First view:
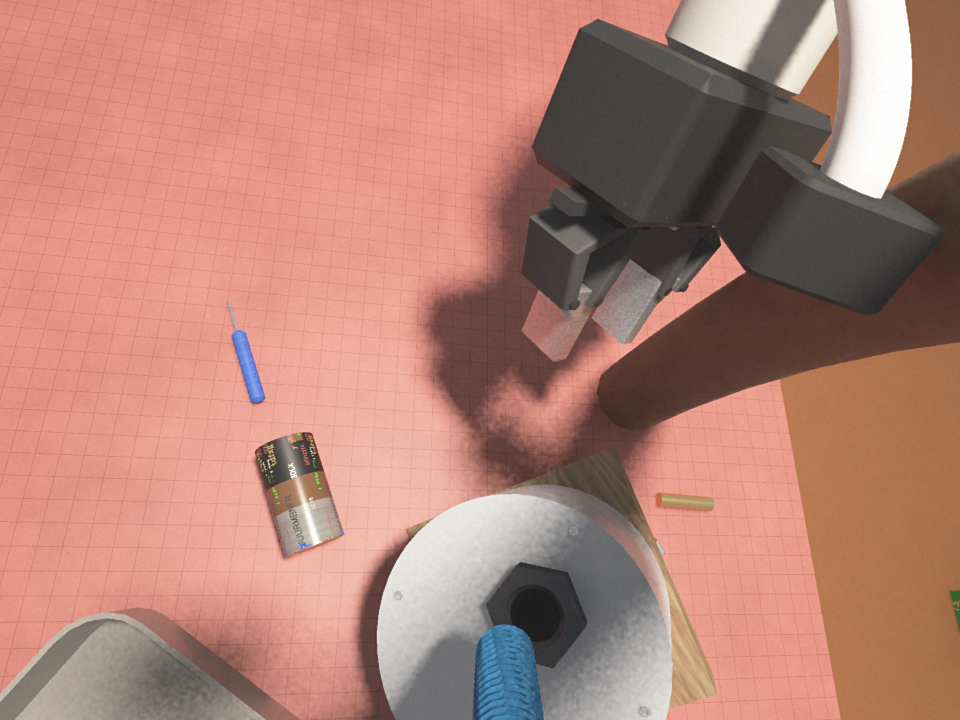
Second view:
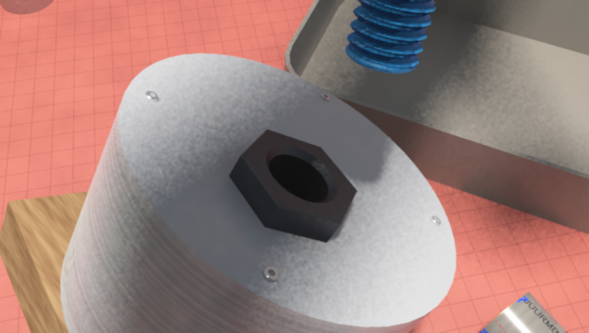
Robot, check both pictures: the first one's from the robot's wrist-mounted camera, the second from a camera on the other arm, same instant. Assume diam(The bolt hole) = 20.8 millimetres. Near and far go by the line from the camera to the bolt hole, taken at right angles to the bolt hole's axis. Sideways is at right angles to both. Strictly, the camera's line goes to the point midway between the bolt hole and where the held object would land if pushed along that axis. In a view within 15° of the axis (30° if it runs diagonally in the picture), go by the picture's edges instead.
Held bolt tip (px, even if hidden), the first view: [504, 652]
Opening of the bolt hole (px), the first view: [533, 616]
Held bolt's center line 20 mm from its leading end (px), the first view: [506, 685]
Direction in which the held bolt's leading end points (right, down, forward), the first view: [0.02, 0.00, 1.00]
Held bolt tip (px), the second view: [380, 59]
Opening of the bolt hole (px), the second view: [302, 173]
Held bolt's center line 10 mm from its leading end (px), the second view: [390, 22]
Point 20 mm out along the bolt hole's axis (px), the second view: [335, 124]
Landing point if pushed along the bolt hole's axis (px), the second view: [303, 172]
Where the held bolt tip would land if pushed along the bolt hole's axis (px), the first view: [531, 617]
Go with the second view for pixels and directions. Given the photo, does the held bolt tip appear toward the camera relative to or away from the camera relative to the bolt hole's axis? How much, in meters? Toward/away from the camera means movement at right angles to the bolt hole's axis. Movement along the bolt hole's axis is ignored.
0.0010 m away
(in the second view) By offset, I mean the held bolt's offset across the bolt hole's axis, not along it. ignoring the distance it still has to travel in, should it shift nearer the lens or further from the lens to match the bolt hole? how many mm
nearer the lens, 1.0 mm
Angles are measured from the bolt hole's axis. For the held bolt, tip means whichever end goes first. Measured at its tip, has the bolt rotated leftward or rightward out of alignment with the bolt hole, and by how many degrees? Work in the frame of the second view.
Rightward, 18°
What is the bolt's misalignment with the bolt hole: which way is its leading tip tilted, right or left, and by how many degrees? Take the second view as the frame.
Right, 18 degrees
